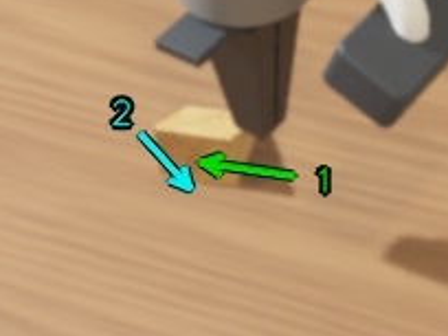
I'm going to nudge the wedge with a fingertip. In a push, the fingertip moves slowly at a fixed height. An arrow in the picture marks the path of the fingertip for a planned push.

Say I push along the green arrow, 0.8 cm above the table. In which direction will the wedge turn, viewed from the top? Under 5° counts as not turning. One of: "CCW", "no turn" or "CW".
CW
